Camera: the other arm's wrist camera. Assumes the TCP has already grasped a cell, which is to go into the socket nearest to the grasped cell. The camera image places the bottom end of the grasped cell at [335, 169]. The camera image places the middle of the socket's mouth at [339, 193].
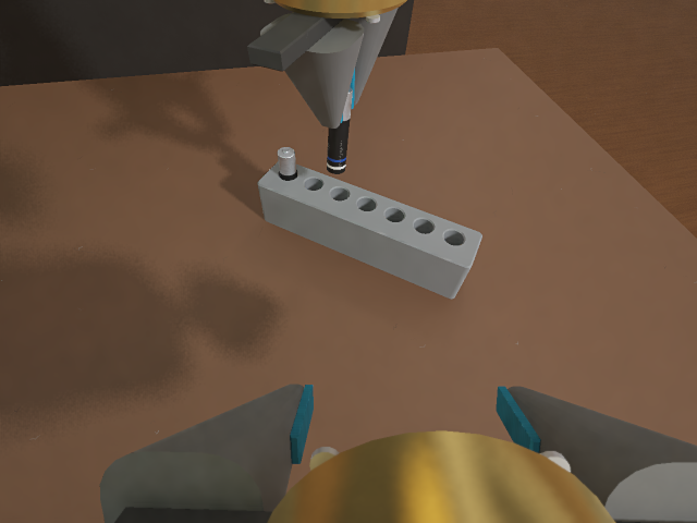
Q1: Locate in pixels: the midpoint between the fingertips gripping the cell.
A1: [340, 113]
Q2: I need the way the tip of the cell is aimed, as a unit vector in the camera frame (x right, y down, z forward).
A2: [-0.09, 0.68, 0.73]
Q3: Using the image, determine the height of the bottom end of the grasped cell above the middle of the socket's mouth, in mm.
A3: 20.4 mm
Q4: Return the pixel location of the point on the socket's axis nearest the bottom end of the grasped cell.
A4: [340, 166]
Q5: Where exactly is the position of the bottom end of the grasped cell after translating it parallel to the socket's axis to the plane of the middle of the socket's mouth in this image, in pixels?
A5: [335, 196]
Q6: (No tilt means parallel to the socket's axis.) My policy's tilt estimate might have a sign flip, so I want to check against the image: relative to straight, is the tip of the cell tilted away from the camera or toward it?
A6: The tip is tilted toward the camera.
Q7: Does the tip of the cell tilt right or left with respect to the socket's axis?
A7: Left
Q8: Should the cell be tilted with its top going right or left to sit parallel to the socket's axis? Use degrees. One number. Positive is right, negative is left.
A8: -2
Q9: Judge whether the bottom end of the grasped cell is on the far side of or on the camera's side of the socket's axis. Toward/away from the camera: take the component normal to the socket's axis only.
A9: Camera's side
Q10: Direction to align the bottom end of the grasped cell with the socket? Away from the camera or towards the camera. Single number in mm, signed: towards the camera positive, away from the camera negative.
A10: -2.6
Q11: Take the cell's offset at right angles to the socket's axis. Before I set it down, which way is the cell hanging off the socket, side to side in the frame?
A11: Left
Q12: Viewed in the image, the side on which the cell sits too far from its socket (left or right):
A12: Left
